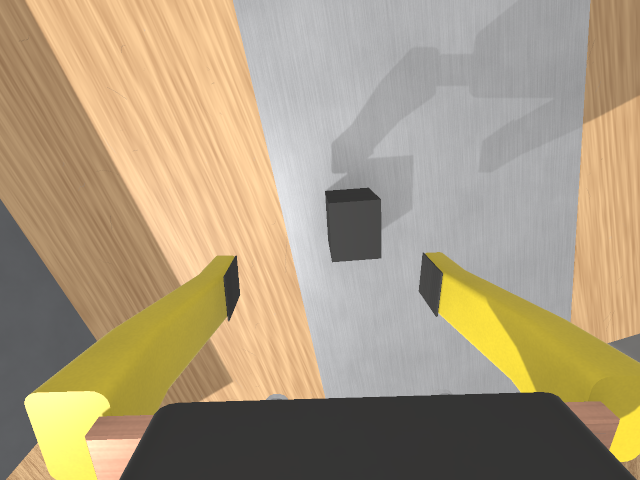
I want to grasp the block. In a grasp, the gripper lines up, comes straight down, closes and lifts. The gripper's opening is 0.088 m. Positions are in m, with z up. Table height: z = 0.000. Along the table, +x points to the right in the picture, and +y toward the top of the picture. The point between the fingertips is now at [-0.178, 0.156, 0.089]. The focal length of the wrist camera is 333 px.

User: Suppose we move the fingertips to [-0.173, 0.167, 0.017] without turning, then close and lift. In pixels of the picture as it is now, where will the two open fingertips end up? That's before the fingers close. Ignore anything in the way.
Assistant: [266, 215] and [395, 213]

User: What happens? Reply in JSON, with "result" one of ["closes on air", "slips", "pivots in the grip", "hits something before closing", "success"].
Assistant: {"result": "success"}

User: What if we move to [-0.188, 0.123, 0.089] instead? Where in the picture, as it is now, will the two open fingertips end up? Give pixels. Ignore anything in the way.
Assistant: [224, 335] and [395, 331]

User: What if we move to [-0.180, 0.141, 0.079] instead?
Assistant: [241, 294] and [408, 290]
